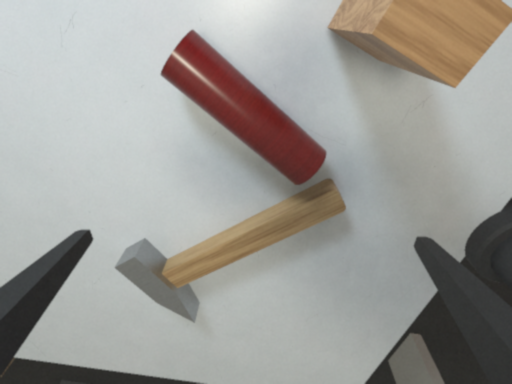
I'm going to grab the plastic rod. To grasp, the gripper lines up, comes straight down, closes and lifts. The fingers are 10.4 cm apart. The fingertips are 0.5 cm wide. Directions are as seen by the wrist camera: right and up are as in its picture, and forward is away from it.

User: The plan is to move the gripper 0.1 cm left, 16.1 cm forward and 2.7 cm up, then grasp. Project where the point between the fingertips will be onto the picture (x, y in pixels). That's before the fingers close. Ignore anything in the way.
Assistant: [253, 178]

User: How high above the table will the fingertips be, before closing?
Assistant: 1.8 cm

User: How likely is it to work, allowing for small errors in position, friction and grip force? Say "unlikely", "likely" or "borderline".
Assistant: unlikely
